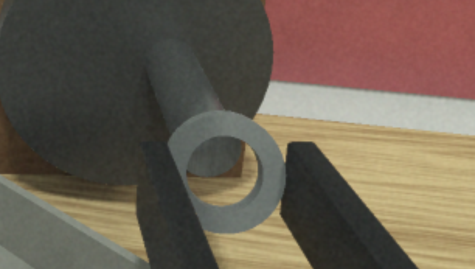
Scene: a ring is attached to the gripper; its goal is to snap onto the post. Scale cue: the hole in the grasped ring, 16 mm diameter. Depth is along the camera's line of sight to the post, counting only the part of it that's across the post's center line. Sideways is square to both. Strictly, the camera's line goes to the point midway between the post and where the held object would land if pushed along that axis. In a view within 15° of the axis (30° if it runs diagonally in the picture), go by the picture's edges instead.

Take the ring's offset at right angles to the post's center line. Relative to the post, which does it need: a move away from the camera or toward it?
away
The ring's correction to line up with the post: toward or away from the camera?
Away
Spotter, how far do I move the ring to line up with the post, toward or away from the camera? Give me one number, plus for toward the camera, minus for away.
-1.1 mm
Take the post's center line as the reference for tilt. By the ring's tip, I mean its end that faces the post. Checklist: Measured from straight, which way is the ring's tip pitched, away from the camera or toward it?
The tip is pitched 19.9° away from the camera.
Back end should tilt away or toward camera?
away
